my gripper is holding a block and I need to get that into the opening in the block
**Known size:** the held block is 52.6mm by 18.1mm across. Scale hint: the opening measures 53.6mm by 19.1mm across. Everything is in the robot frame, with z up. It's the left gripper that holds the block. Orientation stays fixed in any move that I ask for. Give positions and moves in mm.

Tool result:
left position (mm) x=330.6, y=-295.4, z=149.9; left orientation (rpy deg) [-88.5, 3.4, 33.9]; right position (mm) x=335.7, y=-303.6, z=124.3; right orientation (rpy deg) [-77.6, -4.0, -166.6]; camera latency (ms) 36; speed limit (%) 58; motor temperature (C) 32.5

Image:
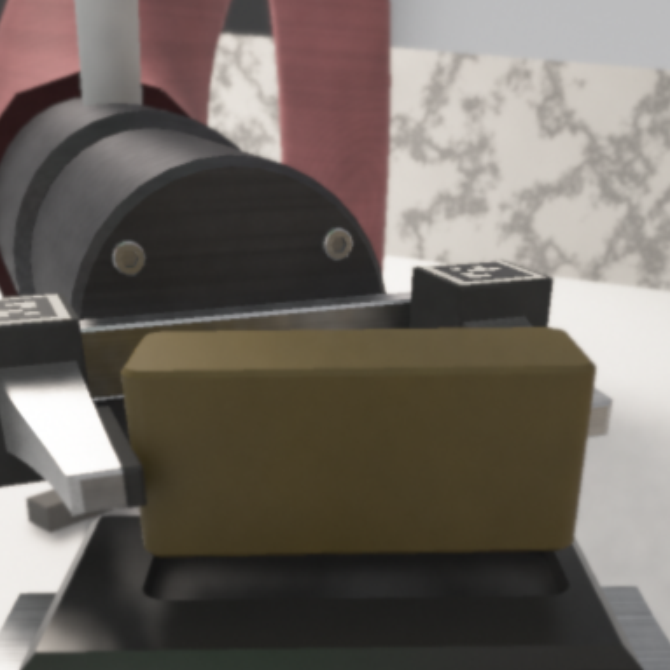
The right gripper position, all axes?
x=335.7, y=-303.6, z=124.3
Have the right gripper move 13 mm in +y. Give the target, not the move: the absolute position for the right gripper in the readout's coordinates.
x=335.7, y=-290.6, z=124.3
